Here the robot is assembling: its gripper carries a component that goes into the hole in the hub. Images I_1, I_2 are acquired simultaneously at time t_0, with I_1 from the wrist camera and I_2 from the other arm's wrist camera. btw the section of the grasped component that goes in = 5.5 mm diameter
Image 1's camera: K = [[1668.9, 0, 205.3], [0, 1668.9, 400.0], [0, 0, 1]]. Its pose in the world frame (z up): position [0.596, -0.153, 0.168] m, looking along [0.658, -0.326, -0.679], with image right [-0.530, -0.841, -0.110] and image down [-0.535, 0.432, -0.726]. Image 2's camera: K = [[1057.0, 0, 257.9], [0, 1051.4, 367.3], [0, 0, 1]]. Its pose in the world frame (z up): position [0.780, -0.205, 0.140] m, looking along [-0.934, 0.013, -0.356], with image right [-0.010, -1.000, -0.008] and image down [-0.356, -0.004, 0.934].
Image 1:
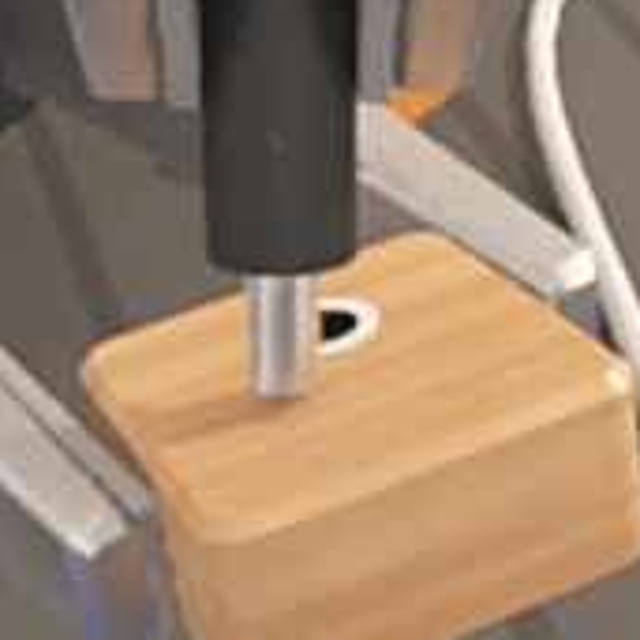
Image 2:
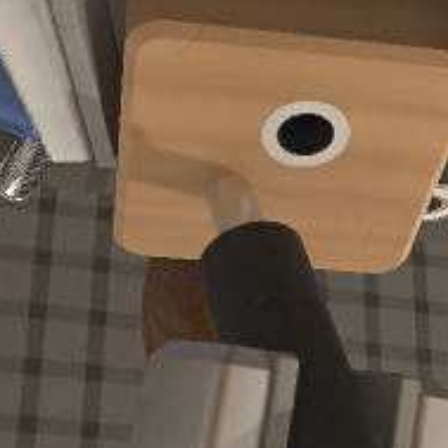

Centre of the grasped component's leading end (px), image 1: (283, 392)
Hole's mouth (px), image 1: (323, 326)
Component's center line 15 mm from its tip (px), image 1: (280, 202)
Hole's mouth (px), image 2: (305, 134)
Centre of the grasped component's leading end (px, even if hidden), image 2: (227, 189)
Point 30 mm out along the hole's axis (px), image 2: (323, 370)
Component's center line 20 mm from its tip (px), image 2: (273, 325)
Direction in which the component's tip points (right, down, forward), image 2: [-0.24, -0.77, 0.59]
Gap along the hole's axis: 1 mm
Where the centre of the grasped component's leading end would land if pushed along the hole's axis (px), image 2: (227, 186)
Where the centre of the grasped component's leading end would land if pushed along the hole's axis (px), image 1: (285, 398)
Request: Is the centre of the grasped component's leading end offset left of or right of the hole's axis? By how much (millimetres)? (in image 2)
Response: 9 mm left
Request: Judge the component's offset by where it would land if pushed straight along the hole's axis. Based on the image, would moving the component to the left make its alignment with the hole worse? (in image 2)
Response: Yes
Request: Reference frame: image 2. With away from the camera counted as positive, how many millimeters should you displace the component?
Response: -7 mm
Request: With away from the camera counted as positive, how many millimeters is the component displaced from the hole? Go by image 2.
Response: 7 mm
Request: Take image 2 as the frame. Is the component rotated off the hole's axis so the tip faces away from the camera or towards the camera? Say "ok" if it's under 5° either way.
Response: ok
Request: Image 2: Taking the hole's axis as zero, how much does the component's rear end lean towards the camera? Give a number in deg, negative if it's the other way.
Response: 2.4
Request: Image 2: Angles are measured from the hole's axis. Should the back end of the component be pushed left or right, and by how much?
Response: Left, 12.6°
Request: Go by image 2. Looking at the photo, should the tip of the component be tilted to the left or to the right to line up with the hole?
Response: To the right.
